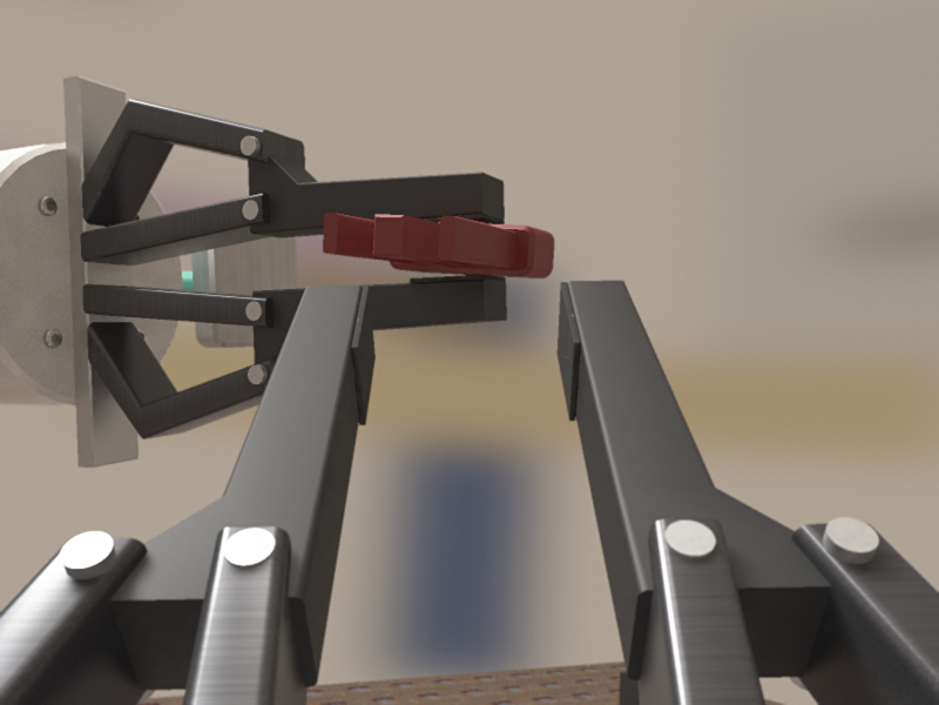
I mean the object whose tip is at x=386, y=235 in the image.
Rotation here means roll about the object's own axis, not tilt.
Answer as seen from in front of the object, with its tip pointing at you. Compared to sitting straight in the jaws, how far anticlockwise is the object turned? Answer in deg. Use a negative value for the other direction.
-6
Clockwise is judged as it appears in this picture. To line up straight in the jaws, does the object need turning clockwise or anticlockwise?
anticlockwise
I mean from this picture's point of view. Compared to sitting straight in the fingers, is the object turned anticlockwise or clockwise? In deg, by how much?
6° clockwise
